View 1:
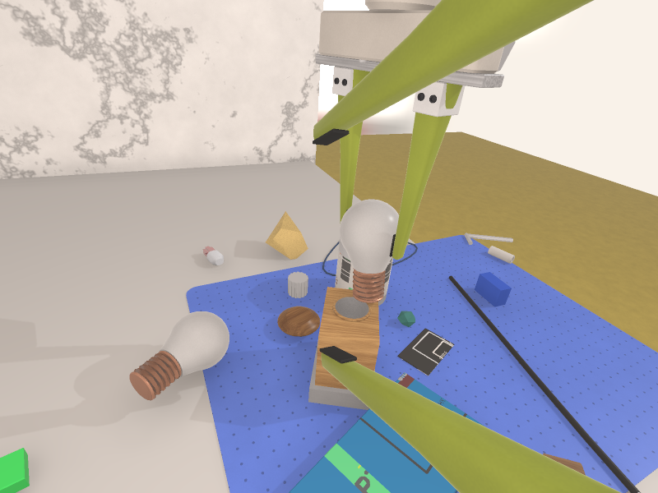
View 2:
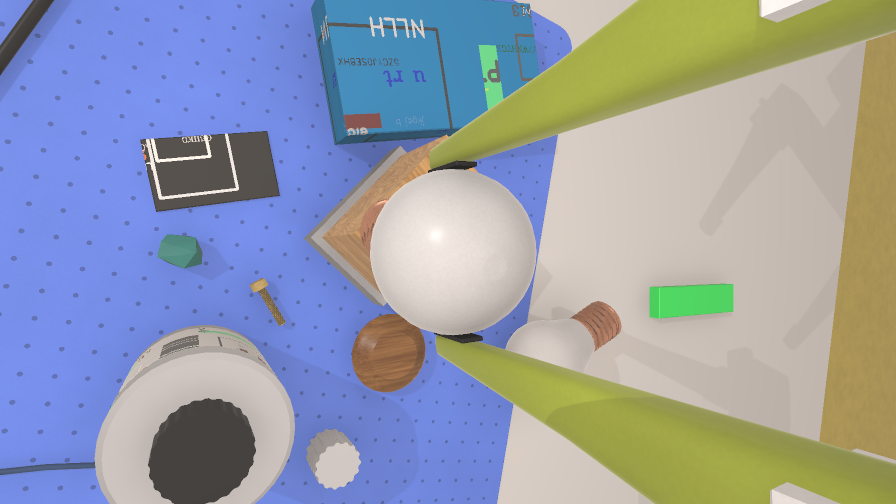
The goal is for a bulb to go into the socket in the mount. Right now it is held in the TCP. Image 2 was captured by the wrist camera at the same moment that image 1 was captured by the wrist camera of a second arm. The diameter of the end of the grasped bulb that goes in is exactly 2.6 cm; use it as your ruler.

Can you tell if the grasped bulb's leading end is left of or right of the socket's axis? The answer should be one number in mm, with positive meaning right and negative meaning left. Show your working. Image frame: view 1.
Leading end at (368, 295), socket at (352, 307)
Gap along the axis ≈ 2.0 mm
Pushed straight in, it lands at (367, 297)
Its miss has a component of 14.2 px right
Scale that way ≈ 1.25 px/mm
Offset = 14.2 / 1.25 = 11.4 mm
Answer: 11.4
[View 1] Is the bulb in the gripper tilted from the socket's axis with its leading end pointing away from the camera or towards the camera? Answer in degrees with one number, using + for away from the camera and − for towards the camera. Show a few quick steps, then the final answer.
If it were straight, the bulb would be seen about 53° from end-on
It's seen about 61° from end-on
Its back end leans 61 - 53 = 8° away from the camera, so its leading end points towards the camera
Answer: -8
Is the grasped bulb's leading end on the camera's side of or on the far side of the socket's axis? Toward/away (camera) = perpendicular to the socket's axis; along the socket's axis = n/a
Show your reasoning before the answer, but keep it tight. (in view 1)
View 1: leading end at (368, 295), socket at (352, 307)
View 2: leading end at (390, 230), socket at (431, 225)
Let g be the gap along the axis, d the offset away from view 1's camera, and s the offset to the right in view 1
s ≈ 11.3 mm
In view 1 it looks 11.2 mm out along the axis: 0.78 g + 0.62 d - 0.02 s = 11.2
In view 2 it looks -16.4 mm out along the axis: 0.44 g - 0.72 d - 0.53 s = -16.4
Solving: g = 2.1 mm, d = 15.8 mm
Answer: Far side
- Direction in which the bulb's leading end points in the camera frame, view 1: [0.00, 0.93, 0.36]
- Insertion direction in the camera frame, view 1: [-0.07, 0.87, 0.49]
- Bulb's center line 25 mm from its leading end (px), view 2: (413, 238)
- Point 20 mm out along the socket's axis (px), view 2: (454, 223)
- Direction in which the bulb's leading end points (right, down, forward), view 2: [-0.44, -0.16, 0.89]
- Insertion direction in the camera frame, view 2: [-0.47, 0.00, 0.88]
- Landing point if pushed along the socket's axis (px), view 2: (388, 230)
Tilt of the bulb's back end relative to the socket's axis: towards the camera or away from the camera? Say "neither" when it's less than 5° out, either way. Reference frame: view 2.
neither
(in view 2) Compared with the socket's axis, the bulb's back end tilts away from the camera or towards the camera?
Towards
